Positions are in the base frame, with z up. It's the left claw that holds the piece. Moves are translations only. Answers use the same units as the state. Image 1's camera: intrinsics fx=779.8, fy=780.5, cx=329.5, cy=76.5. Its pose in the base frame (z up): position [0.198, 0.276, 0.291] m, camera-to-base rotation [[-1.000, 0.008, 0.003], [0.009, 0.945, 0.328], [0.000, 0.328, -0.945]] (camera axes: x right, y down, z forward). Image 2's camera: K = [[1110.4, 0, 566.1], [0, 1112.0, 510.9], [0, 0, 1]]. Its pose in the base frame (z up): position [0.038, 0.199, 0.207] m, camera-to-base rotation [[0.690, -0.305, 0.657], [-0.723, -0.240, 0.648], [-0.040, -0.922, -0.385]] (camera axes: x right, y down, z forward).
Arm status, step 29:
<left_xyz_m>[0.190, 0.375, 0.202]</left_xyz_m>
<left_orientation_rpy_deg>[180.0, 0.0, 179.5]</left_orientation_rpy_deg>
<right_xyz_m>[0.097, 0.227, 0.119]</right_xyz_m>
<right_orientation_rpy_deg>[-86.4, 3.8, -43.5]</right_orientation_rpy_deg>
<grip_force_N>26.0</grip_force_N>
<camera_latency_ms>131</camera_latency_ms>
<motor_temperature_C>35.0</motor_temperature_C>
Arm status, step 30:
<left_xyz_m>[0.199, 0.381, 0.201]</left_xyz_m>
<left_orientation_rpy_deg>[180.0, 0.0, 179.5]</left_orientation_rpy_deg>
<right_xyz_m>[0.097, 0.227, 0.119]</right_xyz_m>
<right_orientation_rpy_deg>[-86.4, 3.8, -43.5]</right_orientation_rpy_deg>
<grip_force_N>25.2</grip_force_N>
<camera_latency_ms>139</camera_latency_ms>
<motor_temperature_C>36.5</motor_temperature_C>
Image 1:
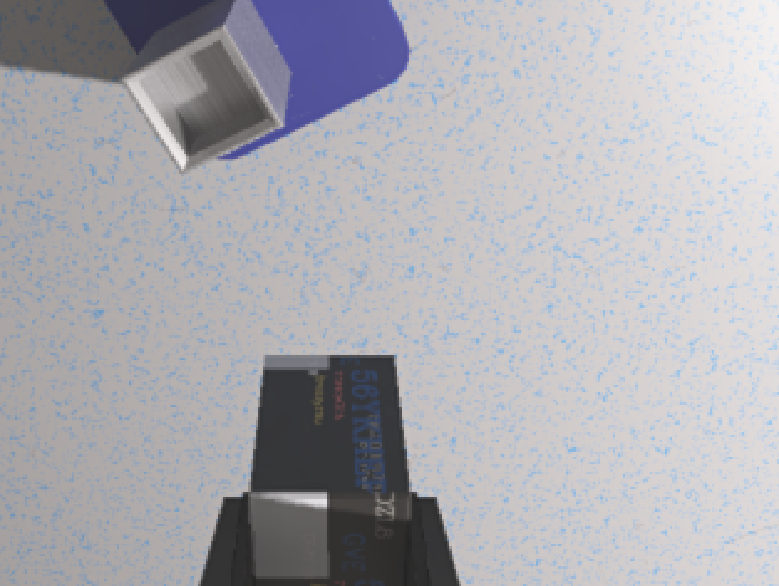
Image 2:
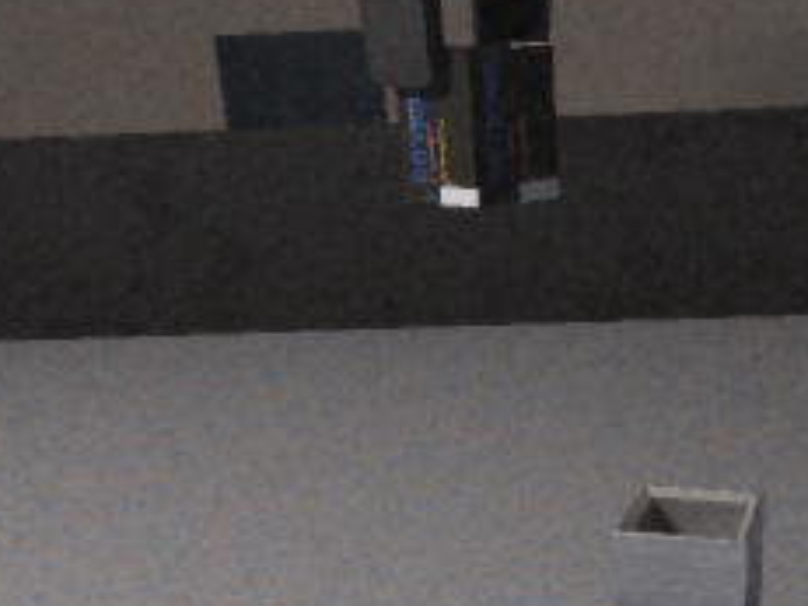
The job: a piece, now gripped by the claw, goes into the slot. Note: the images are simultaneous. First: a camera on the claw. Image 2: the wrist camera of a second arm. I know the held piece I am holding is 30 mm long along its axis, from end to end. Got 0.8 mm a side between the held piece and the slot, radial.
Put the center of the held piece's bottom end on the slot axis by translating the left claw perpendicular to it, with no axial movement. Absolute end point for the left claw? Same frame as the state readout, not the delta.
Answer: [0.231, 0.351, 0.201]
